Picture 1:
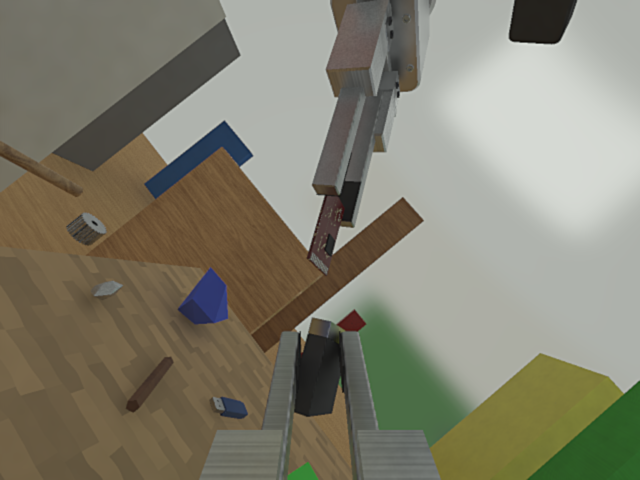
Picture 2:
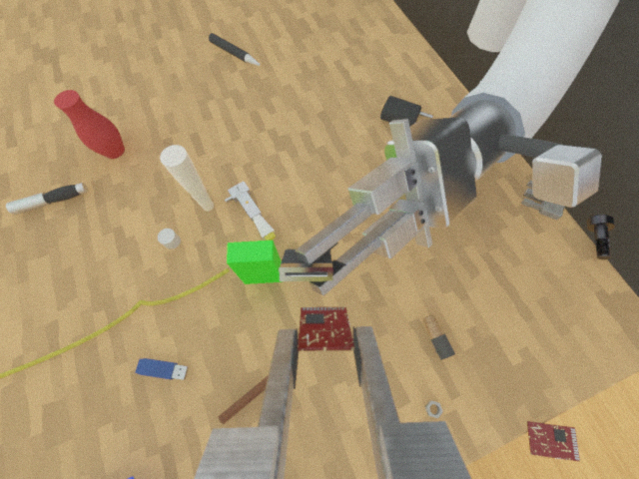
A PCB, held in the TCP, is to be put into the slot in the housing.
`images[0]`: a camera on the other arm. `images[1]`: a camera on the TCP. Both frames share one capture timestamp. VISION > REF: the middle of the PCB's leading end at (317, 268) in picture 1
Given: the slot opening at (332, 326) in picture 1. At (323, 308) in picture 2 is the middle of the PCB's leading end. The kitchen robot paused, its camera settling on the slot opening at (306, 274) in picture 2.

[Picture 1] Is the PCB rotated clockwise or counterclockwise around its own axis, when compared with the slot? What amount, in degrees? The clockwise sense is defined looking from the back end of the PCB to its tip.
1° clockwise
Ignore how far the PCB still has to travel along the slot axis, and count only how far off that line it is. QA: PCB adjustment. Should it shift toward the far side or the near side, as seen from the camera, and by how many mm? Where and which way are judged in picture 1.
Far side, 6.0 mm
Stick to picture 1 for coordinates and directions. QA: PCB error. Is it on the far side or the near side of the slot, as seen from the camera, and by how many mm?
Near side, 6.0 mm
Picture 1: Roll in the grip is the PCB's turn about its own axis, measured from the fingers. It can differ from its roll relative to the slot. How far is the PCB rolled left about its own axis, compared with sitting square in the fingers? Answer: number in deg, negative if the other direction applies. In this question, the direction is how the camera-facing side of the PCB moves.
2
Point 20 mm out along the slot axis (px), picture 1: (341, 286)
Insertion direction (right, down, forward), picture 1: [-0.25, 0.91, -0.34]
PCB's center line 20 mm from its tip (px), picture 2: (324, 326)
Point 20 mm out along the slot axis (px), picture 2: (304, 287)
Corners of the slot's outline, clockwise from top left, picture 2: (285, 273), (326, 272), (326, 275), (285, 275)
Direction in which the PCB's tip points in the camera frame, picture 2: [-0.02, -0.27, 0.96]
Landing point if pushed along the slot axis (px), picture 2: (322, 290)
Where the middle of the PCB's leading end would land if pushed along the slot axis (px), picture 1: (303, 317)
